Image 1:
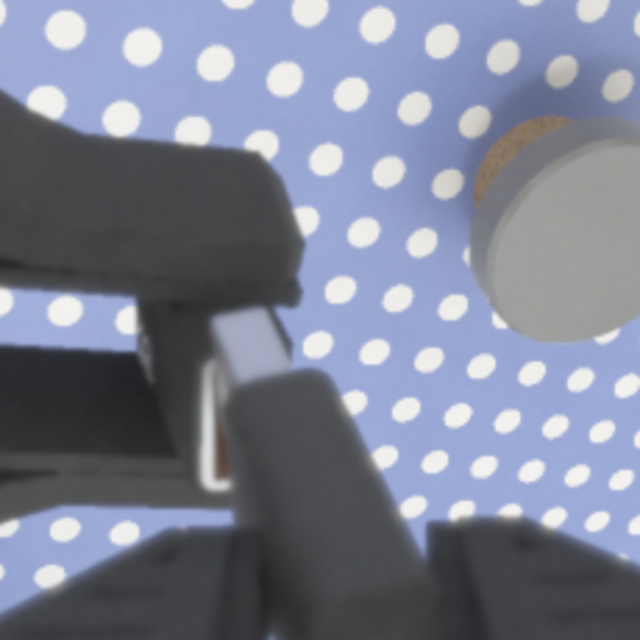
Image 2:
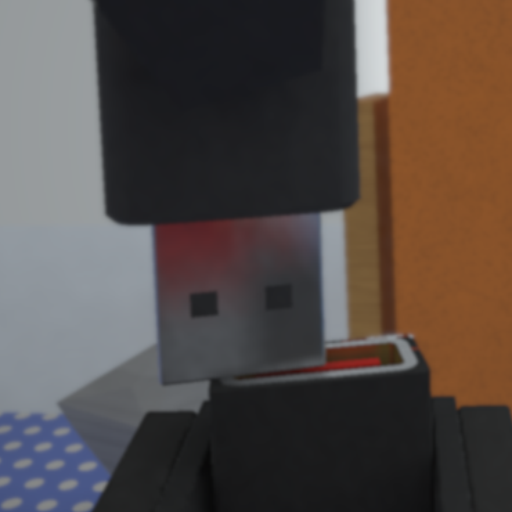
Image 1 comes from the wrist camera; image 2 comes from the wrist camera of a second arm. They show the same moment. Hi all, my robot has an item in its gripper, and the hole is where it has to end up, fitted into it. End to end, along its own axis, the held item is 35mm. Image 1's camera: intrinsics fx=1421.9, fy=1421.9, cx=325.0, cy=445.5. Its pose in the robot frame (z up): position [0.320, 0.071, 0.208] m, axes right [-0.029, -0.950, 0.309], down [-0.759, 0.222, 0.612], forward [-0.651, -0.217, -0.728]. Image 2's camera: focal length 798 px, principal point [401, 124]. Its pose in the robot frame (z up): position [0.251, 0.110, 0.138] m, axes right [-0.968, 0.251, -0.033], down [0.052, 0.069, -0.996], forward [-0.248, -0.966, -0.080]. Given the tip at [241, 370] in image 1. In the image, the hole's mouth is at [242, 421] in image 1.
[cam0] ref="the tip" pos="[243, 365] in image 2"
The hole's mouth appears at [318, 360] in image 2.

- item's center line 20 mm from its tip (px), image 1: [311, 529]
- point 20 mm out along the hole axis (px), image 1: [315, 579]
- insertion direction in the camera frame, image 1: [-0.32, -0.61, 0.72]
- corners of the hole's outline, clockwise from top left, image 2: [235, 356], [395, 341], [406, 365], [232, 381]
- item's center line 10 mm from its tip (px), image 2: [237, 235]
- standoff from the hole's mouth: 0 mm
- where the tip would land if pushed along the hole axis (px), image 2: [243, 368]
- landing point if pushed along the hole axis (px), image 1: [241, 368]
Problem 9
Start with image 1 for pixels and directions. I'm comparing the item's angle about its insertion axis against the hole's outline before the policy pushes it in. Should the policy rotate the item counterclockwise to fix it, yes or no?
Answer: No.
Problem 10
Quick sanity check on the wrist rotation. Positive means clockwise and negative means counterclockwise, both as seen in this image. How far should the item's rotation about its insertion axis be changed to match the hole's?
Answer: 5.1°
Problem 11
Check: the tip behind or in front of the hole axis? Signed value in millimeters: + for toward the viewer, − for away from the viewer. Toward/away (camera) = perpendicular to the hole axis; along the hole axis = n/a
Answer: 5
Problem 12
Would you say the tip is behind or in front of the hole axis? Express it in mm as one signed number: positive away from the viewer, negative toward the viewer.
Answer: -5
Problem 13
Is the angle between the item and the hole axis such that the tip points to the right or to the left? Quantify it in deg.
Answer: 1.3 degrees right
